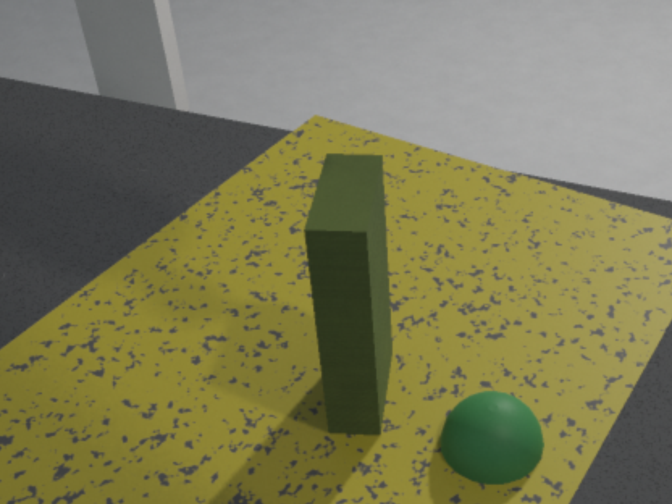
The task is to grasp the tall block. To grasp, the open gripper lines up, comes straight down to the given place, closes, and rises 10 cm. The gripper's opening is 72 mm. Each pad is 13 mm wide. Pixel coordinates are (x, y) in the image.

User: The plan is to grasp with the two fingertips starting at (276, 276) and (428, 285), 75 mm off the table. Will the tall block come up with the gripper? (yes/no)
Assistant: yes
